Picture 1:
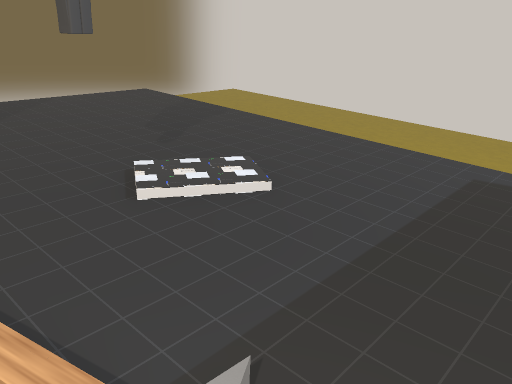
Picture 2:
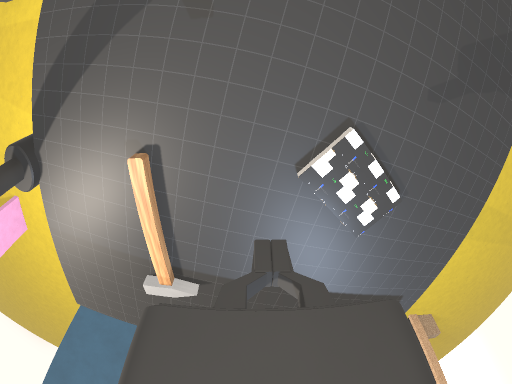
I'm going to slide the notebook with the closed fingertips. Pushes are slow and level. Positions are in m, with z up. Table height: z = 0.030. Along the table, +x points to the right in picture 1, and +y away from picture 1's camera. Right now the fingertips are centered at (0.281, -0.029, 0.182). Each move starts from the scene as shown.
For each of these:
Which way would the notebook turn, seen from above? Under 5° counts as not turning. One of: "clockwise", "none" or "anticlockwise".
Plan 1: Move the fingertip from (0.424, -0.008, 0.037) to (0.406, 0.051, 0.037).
anticlockwise
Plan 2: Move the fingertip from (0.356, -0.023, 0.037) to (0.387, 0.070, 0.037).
anticlockwise
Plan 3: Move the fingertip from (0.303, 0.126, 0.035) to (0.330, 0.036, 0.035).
anticlockwise
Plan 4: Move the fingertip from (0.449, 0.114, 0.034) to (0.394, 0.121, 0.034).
anticlockwise
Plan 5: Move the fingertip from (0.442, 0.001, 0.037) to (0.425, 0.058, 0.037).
anticlockwise
